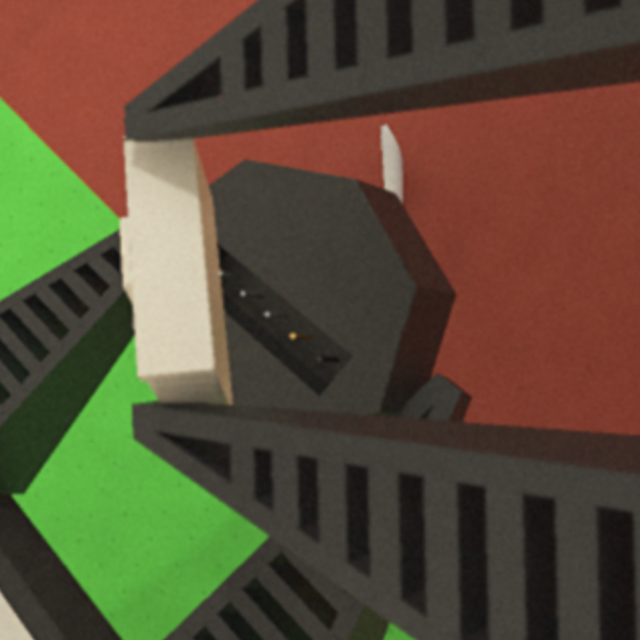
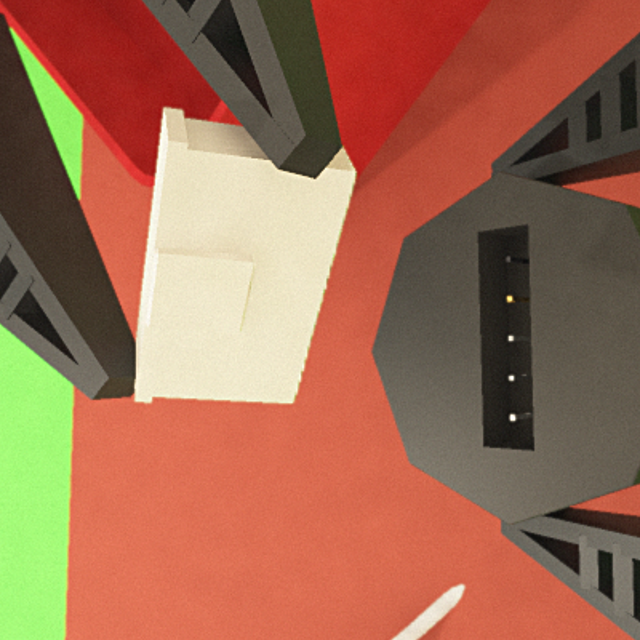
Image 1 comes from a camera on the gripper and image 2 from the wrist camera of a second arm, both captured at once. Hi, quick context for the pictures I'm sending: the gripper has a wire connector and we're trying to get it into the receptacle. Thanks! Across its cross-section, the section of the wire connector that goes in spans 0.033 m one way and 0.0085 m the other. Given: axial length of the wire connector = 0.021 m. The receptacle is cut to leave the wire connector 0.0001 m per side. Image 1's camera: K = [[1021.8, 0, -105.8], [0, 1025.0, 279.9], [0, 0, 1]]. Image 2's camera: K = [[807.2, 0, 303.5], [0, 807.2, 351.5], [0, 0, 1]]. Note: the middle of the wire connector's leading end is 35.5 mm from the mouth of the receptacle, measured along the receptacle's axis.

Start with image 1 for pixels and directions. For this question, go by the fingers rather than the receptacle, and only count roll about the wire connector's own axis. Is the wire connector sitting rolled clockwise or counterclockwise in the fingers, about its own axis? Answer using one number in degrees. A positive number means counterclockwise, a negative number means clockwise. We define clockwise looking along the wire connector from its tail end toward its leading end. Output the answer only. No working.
7
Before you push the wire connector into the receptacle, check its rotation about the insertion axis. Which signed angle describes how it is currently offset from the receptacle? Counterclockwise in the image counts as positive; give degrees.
-39°
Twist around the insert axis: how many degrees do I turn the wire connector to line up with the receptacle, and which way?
39°, counterclockwise
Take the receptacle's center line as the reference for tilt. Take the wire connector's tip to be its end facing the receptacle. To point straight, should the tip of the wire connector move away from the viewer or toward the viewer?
toward
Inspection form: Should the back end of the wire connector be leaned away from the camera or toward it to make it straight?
The back end should be leaned 20° away from the camera.
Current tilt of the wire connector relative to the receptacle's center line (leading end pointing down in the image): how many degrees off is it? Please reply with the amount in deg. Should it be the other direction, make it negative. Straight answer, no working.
21
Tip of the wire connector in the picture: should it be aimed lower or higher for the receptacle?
higher
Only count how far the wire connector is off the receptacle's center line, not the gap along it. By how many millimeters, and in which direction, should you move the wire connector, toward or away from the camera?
8.7 mm away from the camera
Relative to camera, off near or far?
Near
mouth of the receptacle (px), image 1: [262, 313]
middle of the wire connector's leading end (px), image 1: [192, 305]
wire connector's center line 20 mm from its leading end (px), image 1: [166, 246]
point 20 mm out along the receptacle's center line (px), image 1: [198, 305]
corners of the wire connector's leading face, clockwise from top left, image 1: [155, 209], [212, 200], [233, 413], [169, 418]
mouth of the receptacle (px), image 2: [505, 338]
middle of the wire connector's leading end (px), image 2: [316, 280]
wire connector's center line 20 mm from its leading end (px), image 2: [153, 264]
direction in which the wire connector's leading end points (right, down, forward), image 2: [0.96, 0.07, 0.27]
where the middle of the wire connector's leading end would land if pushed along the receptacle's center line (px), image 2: [479, 290]
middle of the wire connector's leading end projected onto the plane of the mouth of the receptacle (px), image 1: [310, 320]
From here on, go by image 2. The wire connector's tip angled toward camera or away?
toward
